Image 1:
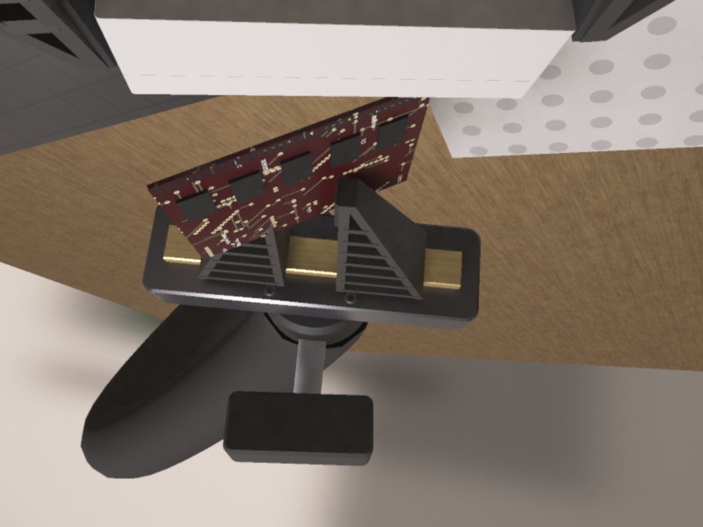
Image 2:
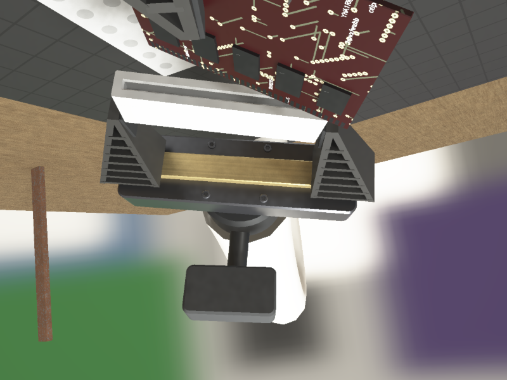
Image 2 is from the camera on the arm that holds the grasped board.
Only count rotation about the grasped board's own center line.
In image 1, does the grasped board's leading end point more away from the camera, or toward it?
toward

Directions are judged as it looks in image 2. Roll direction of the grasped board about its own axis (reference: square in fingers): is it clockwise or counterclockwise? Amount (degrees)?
clockwise, 28 degrees
